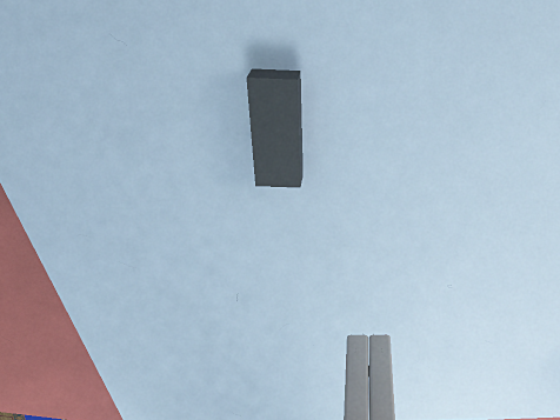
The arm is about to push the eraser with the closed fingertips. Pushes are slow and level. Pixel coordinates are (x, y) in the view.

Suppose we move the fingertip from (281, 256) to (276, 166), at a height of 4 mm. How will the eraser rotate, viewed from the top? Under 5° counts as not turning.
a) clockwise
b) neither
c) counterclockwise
b
